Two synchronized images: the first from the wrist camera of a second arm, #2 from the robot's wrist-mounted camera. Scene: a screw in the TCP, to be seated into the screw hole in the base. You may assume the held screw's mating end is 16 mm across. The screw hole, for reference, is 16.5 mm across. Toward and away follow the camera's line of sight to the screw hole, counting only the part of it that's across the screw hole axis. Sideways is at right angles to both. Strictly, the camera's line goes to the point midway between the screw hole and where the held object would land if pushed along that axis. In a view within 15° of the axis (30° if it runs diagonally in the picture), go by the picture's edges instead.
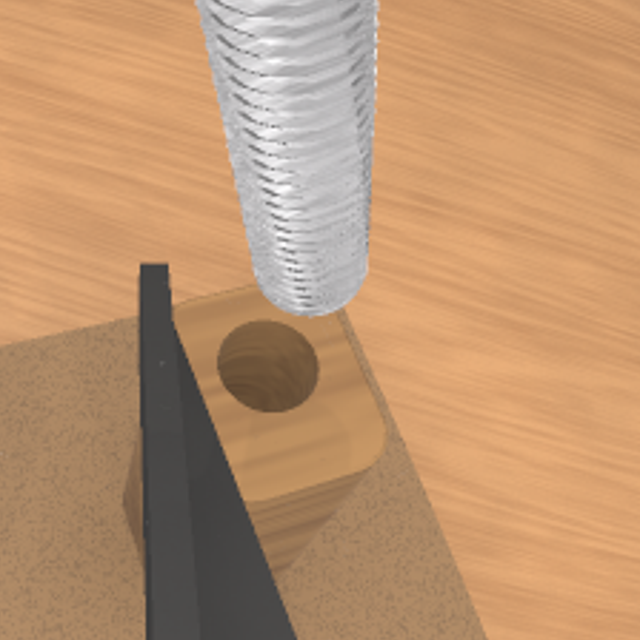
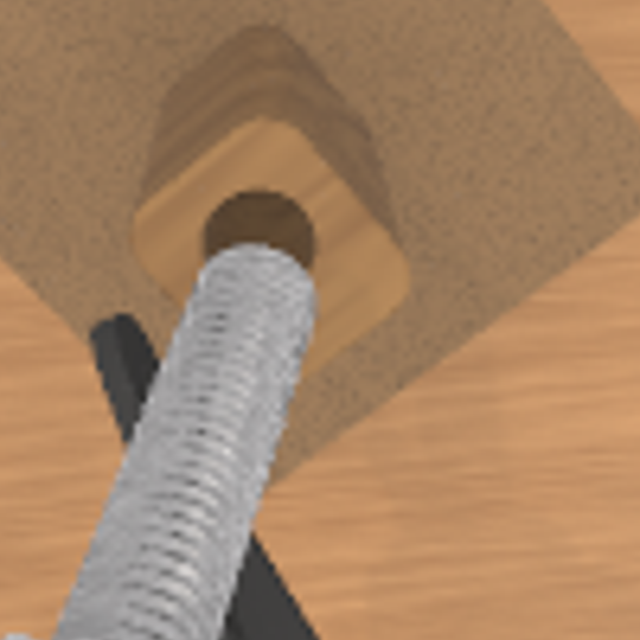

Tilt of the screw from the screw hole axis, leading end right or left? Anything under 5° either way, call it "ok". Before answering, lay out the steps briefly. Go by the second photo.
Leading end at (257, 295)
50 mm back along its center line: (167, 551)
If it were straight, that would be at (258, 459)
The difference has a component of 93.2 px left
At about 9.84 px/mm, that's 93.2 / 9.84 = 9.5 mm
Its back end leans asin(9.5 / 50) = 11° that way, so its leading end points right
Final answer: right
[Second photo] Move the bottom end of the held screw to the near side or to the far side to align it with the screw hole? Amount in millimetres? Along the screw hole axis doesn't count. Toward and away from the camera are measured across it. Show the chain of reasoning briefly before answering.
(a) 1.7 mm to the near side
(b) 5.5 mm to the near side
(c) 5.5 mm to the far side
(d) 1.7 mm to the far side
The second photo: leading end at (257, 295), screw hole at (258, 244)
The first photo: leading end at (310, 265), screw hole at (268, 365)
Let g be the gap along the axis, d the offset away from the second photo's camera, and s the offset to the right in the second photo
s ≈ -0.1 mm
In the second photo it looks 6.5 mm out along the axis: 0.3 g + 0.95 d = 6.5
In the first photo it looks 14.8 mm out along the axis: 0.49 g - 0.87 d + 0.03 s = 14.8
Solving: g = 27.1 mm, d = -1.7 mm
Final answer: d
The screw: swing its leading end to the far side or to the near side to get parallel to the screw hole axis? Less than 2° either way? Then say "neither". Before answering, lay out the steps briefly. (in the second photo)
Leading end at (257, 295)
50 mm back along its center line: (167, 551)
If it were straight, that would be at (258, 459)
The difference has a component of 100.4 px to the far side
At about 8.8 px/mm, that's 100.4 / 8.8 = 11.4 mm
Its back end leans asin(11.4 / 50) = 13° that way, so its leading end points to the near side
Final answer: far side
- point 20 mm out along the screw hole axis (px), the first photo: (296, 302)
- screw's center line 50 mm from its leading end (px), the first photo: (293, 51)
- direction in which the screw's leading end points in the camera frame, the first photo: [0.20, 0.45, 0.87]
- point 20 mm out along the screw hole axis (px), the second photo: (258, 289)
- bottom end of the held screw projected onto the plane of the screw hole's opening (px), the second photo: (257, 233)
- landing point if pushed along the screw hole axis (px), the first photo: (271, 356)
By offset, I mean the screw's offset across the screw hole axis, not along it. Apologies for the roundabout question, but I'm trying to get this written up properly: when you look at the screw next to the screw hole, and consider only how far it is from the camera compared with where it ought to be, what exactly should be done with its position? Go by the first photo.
Move it closer to the camera
